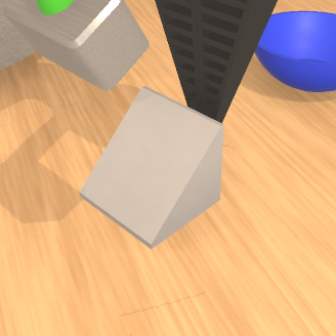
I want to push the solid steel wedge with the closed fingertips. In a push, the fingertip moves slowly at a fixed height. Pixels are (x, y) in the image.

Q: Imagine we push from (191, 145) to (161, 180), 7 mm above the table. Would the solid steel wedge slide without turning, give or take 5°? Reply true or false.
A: true
